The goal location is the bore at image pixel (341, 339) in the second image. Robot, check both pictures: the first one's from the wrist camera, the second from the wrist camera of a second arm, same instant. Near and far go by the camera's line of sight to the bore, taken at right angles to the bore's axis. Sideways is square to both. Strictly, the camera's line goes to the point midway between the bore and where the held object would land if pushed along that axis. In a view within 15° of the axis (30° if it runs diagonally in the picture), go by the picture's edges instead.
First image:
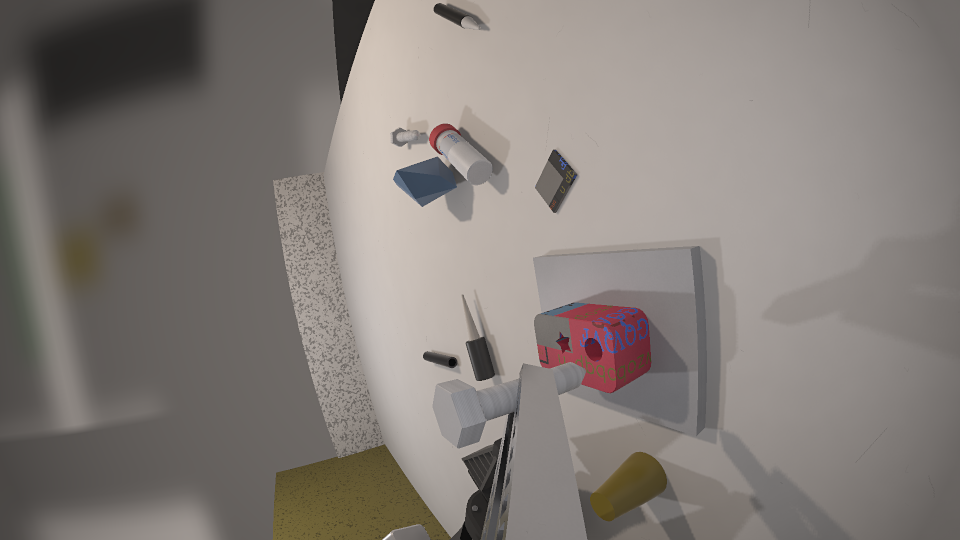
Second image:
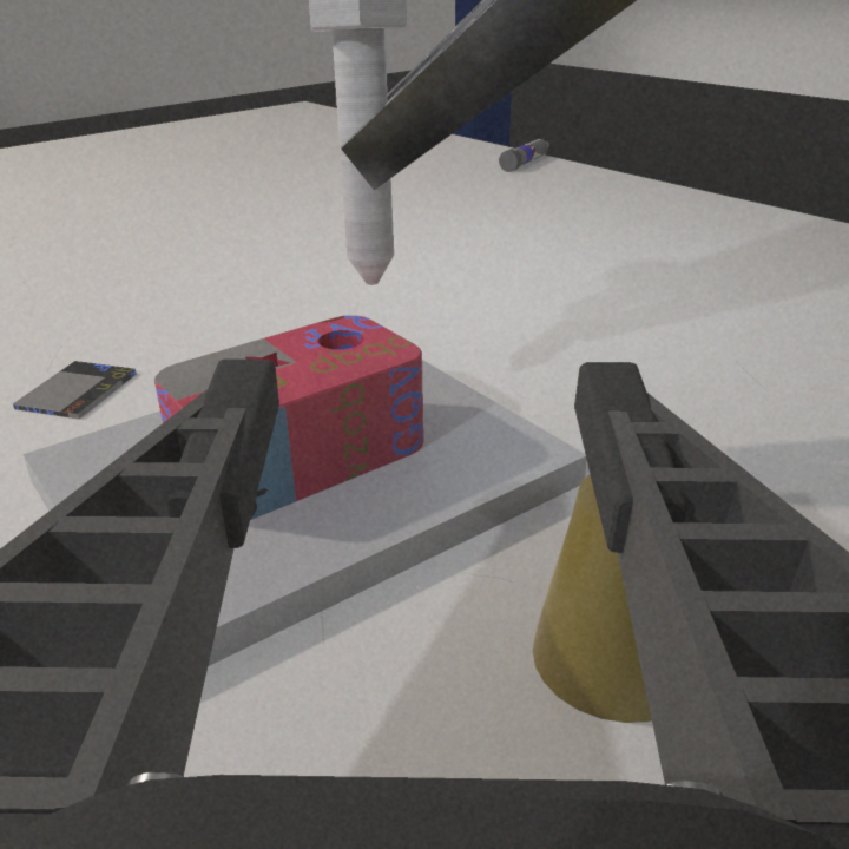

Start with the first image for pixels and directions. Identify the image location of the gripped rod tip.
(583, 371)
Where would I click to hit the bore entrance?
(593, 349)
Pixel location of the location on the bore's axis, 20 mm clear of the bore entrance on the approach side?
(562, 363)
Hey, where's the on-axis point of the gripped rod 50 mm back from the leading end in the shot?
(488, 403)
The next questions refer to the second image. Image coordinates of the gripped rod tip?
(372, 283)
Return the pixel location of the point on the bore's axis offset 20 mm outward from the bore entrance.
(335, 266)
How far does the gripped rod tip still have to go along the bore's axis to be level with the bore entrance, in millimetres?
14.6 mm
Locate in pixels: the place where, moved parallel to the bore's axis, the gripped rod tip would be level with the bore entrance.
(374, 336)
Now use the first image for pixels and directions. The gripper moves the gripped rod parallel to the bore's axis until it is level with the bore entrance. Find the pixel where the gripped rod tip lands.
(605, 360)
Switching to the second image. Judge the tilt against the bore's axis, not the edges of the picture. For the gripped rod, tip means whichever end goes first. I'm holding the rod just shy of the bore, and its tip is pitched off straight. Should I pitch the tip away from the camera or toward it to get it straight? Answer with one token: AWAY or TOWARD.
AWAY
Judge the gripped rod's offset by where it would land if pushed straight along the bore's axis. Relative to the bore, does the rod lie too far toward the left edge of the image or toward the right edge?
It lies too far toward the right edge.
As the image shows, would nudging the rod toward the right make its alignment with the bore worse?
Yes
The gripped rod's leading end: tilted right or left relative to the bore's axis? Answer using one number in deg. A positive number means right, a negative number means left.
0
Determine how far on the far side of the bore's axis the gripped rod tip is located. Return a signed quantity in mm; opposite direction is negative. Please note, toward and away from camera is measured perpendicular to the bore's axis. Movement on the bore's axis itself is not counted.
0.8
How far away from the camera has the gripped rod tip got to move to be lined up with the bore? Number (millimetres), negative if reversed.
-0.8
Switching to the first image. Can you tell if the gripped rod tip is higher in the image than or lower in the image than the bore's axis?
lower
